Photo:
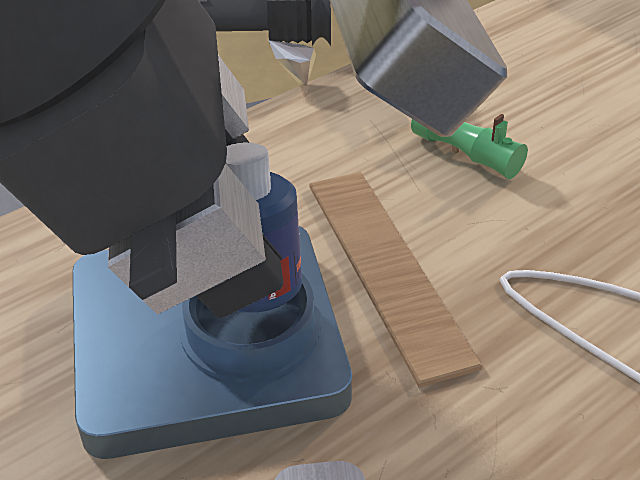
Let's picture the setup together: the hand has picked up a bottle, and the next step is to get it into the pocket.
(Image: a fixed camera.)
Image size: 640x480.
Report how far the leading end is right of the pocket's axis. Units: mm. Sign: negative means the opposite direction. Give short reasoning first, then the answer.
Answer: Leading end at [255, 288], pocket at [248, 300]
Gap along the axis ≈ 2.7 mm
Pushed straight in, it lands at [256, 294]
Its miss has a component of 8.6 px right
Scale that way ≈ 3.13 px/mm
Offset = 8.6 / 3.13 = 2.7 mm
Answer: 2.7
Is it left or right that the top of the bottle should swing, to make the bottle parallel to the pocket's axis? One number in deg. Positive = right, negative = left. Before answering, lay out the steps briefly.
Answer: Leading end at [255, 288]
30 mm back along its center line: [247, 207]
If it were straight, that would be at [249, 217]
The difference has a component of 1.0 px left
At about 3.34 px/mm, that's 1.0 / 3.34 = 0.3 mm
Its top leans asin(0.3 / 30) = 1° that way, so its leading end points right
Answer: 1
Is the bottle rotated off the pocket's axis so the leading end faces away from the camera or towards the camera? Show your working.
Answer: If it were straight, the bottle would be seen about 45° from end-on
It's seen about 56° from end-on
Its top leans 56 - 45 = 11° away from the camera, so its leading end points towards the camera
Answer: towards
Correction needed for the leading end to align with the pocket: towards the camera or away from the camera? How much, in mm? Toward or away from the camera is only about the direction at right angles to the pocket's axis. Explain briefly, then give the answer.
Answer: Leading end at [255, 288], pocket at [248, 300]
Gap along the axis ≈ 2.7 mm
Pushed straight in, it lands at [256, 294]
Its miss has a component of 5.0 px away from the camera
Scale that way ≈ 2.21 px/mm
Offset = 5.0 / 2.21 = 2.3 mm
Answer: 2.3 mm towards
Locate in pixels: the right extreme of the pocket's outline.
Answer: [300, 295]
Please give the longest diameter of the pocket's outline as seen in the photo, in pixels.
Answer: 105
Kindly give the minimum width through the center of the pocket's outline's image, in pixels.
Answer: 74
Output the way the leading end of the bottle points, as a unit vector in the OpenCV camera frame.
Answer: [0.04, 0.85, 0.52]
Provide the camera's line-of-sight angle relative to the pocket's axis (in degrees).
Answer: 45
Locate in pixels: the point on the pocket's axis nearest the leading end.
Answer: [247, 294]
